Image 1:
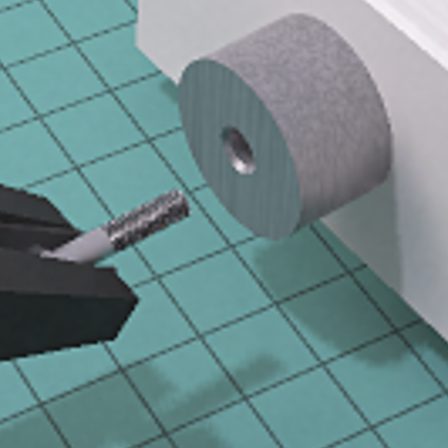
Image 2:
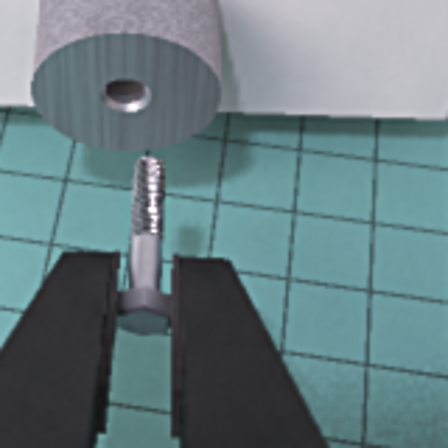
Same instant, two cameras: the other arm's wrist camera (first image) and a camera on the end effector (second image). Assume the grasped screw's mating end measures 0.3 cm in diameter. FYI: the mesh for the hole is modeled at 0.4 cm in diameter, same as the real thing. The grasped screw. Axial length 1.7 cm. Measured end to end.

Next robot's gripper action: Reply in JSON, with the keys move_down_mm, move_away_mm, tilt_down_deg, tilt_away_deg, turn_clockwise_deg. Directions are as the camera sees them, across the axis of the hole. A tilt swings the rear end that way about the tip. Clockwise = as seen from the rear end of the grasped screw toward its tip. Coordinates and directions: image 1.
{"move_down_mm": -1.9, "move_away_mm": 1.8, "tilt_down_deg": 1, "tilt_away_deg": 0, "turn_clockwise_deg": 0}

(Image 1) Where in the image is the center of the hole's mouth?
(237, 150)

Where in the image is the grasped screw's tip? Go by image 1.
(181, 202)

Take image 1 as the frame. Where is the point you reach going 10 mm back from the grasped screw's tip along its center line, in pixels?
(90, 249)

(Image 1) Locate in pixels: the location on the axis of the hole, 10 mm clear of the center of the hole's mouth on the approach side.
(151, 194)

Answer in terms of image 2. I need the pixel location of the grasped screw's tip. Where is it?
(149, 165)

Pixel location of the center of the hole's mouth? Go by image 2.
(125, 95)

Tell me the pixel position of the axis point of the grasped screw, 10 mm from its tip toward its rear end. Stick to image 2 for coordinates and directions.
(146, 256)

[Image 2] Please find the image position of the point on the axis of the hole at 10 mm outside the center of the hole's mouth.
(121, 179)

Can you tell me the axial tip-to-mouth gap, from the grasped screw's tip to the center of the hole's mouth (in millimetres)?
8.5 mm

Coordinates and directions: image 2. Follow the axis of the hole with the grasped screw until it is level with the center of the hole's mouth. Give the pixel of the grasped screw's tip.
(151, 94)

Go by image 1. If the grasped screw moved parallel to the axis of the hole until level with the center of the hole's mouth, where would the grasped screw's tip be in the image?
(254, 163)

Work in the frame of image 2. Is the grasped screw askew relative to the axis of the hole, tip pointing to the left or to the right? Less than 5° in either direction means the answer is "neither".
neither

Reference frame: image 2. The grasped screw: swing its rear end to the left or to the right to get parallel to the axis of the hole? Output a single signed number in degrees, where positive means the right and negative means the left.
1
